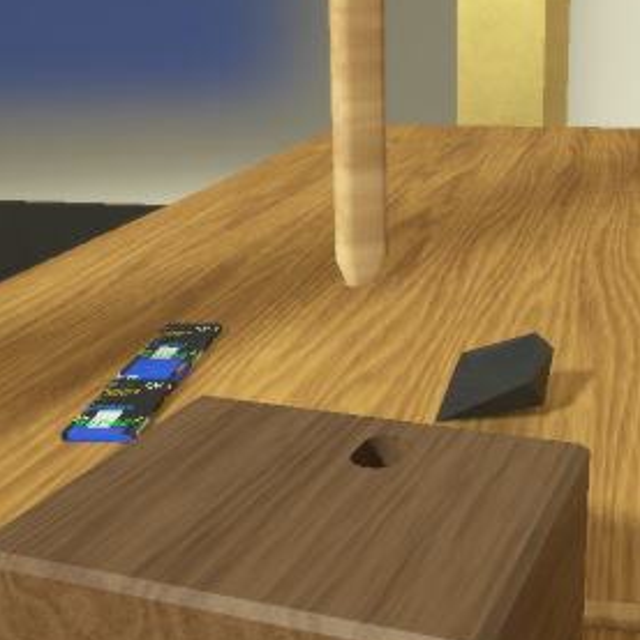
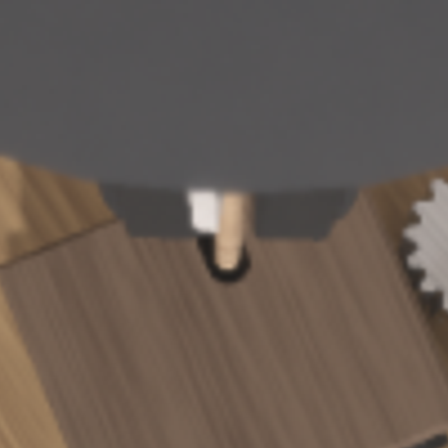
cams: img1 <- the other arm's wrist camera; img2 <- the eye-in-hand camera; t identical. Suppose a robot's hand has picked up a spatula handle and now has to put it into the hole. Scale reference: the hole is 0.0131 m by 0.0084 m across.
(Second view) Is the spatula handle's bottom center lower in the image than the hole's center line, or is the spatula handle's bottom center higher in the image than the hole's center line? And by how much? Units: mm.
lower, 4.5 mm
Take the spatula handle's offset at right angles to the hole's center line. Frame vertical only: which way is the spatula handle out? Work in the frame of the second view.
Toward the bottom
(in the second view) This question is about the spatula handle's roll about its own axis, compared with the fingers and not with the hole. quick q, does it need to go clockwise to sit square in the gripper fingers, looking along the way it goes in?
no
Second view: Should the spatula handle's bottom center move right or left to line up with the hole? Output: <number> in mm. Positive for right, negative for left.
-1.1
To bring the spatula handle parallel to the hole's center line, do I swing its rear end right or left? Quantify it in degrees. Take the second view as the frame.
0°
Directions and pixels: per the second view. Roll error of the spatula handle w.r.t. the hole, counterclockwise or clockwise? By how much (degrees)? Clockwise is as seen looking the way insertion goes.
clockwise, 34°
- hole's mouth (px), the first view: (381, 451)
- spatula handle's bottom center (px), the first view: (362, 282)
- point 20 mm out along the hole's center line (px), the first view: (379, 332)
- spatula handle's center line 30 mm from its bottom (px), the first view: (358, 78)
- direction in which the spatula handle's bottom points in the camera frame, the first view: [0.01, 0.96, 0.27]
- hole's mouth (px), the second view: (223, 251)
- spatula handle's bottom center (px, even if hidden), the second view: (229, 248)
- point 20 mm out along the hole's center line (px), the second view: (223, 232)
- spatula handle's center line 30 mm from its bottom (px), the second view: (230, 213)
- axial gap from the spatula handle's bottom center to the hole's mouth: 29.0 mm
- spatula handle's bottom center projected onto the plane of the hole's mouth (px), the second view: (229, 274)
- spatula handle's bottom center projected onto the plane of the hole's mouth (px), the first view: (366, 461)
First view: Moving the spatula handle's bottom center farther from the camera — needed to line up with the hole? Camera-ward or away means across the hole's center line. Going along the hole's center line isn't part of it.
yes
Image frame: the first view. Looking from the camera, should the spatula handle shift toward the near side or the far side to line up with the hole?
Far side
